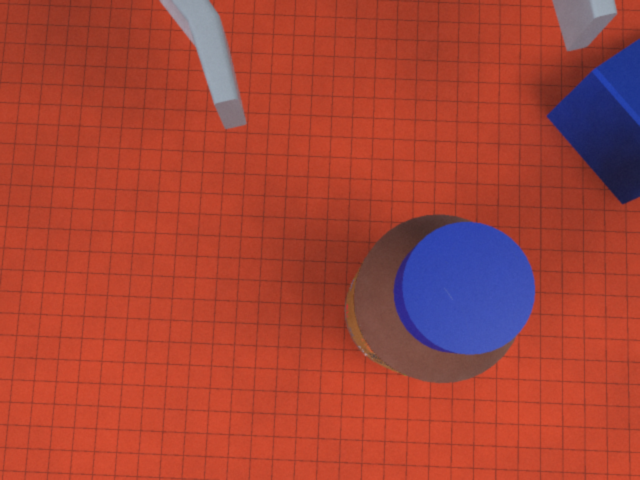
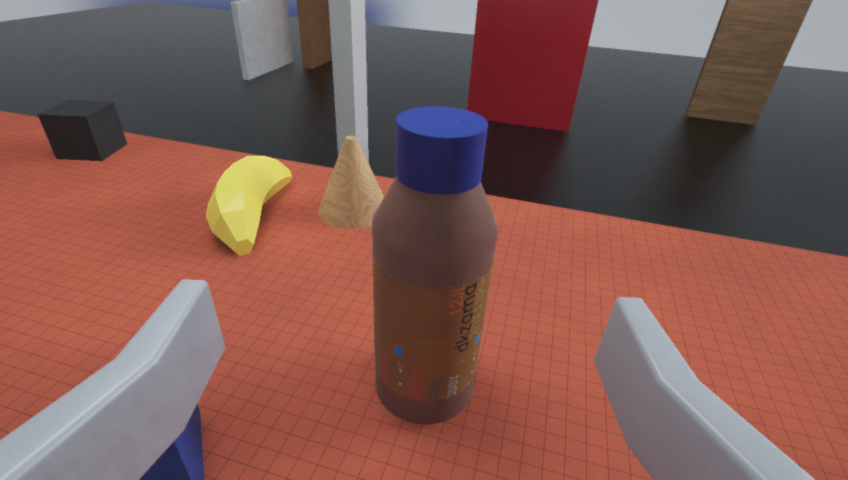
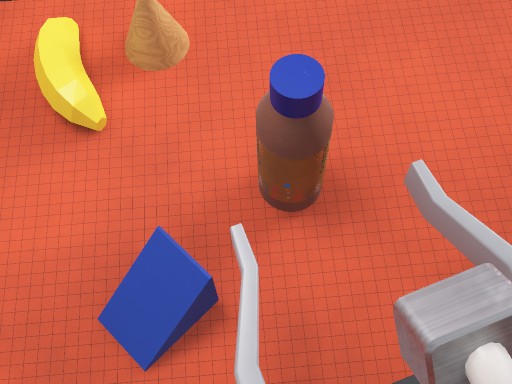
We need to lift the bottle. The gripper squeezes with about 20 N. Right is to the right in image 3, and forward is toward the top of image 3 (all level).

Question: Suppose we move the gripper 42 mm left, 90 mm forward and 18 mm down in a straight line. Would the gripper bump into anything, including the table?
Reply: No.
